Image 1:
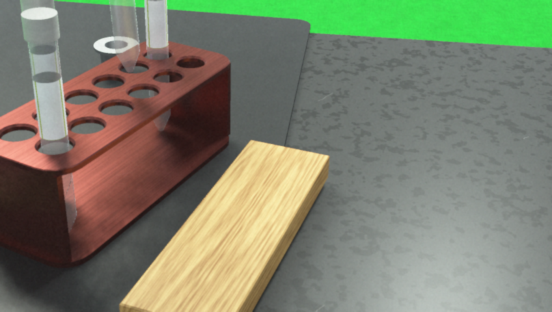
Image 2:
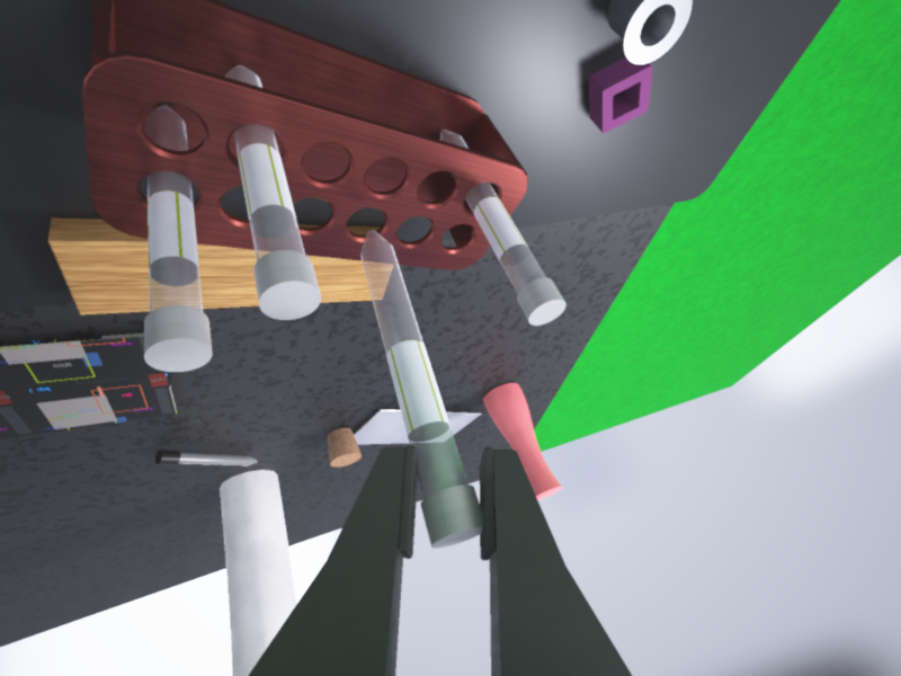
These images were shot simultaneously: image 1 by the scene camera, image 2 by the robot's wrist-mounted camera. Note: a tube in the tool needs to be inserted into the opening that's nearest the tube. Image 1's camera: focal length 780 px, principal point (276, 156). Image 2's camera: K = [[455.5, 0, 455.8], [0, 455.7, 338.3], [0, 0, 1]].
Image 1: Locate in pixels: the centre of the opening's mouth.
(143, 90)
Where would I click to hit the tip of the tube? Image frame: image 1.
(130, 71)
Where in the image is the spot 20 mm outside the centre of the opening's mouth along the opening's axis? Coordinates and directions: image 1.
(141, 51)
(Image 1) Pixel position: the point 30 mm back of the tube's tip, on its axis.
(123, 10)
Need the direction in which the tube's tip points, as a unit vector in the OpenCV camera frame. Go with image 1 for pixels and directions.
[0.00, 0.84, 0.55]
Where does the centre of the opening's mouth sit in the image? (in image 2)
(367, 225)
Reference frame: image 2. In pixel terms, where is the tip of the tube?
(371, 232)
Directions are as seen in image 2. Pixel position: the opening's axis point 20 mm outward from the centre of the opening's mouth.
(381, 264)
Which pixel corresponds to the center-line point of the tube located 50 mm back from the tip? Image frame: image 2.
(405, 351)
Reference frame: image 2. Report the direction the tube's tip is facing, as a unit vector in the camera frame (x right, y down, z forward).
[-0.29, -0.79, 0.53]
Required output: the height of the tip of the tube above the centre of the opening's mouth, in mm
10 mm
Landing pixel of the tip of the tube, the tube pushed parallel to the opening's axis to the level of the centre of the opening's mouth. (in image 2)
(364, 213)
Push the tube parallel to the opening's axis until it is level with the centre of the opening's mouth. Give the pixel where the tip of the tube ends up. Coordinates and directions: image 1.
(131, 90)
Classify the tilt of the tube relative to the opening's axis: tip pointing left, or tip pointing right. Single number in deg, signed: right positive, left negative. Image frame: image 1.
3
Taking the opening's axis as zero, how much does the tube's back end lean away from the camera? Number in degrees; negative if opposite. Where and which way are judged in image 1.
-3
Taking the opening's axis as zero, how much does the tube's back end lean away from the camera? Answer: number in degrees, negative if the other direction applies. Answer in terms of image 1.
-3
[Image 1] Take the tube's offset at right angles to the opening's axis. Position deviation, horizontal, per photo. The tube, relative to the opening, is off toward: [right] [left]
Left
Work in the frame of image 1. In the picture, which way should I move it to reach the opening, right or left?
right
